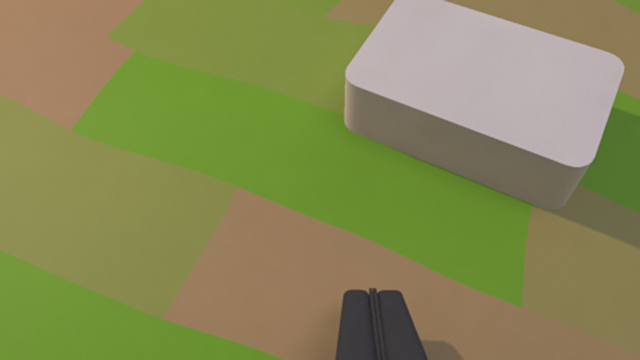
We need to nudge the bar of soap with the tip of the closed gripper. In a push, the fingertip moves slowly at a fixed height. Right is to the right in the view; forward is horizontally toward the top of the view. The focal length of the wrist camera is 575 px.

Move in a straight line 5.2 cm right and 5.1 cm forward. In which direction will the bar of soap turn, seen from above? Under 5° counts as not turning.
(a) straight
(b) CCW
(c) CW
b

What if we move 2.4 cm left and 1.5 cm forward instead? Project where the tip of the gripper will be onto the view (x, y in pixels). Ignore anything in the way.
(284, 250)
